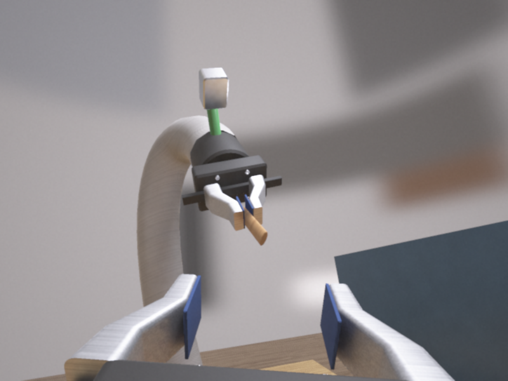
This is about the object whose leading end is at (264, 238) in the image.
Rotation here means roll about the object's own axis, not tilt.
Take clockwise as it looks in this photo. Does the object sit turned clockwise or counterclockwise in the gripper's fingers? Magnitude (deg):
Clockwise, 30 degrees
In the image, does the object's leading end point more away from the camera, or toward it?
Toward
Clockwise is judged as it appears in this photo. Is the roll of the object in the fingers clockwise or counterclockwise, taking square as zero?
Clockwise
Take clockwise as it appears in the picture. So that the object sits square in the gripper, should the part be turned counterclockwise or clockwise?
Counterclockwise
